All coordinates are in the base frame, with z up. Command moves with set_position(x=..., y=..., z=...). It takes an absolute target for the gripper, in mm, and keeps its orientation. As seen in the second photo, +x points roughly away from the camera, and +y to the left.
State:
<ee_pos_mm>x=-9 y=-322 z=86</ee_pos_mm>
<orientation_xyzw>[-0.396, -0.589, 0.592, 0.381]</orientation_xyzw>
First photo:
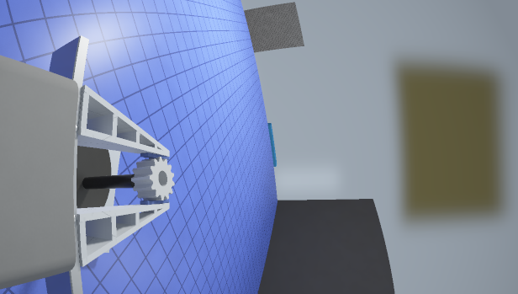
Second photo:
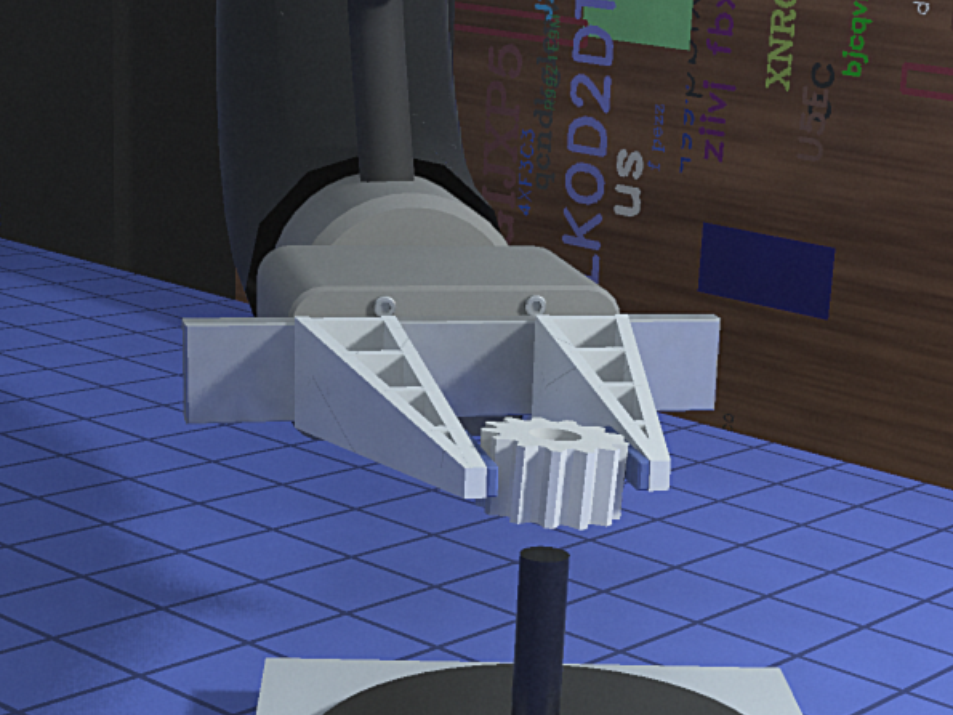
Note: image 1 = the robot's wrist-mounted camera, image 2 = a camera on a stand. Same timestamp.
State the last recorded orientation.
[-0.396, -0.589, 0.592, 0.381]
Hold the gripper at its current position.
set_position(x=-9, y=-322, z=86)
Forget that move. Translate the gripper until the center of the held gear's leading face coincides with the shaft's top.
set_position(x=-9, y=-322, z=77)
